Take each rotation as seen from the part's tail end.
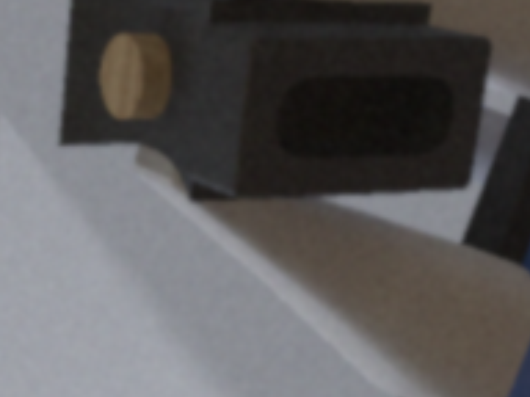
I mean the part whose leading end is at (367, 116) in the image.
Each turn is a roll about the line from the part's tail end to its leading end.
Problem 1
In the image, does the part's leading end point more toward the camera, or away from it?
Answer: toward
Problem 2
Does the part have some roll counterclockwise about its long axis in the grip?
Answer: no
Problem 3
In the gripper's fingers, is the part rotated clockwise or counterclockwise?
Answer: clockwise
